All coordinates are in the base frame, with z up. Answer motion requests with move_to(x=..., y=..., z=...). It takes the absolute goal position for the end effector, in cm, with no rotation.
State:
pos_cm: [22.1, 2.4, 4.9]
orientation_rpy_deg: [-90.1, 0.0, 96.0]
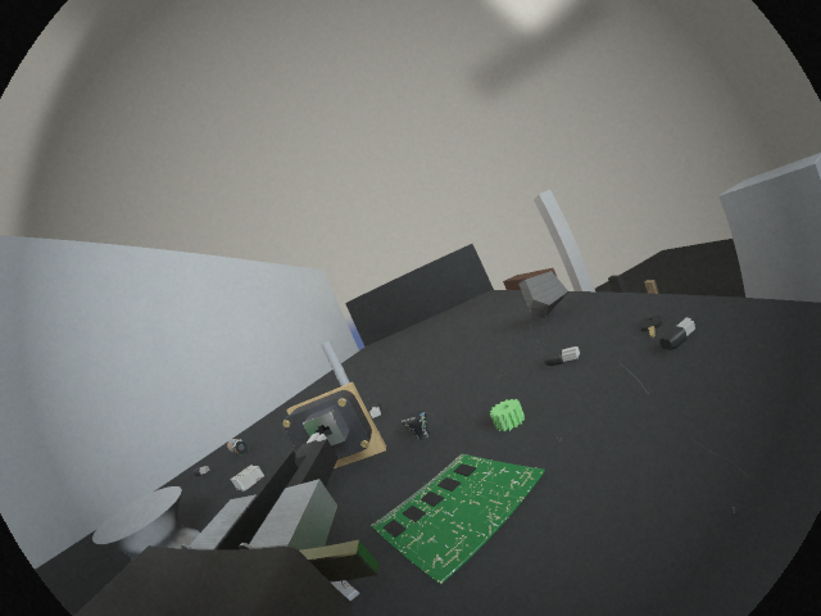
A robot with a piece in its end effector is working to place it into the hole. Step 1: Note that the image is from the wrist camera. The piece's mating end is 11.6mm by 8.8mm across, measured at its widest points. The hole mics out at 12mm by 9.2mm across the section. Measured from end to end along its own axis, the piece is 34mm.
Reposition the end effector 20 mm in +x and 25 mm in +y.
move_to(x=24.1, y=4.9, z=4.9)
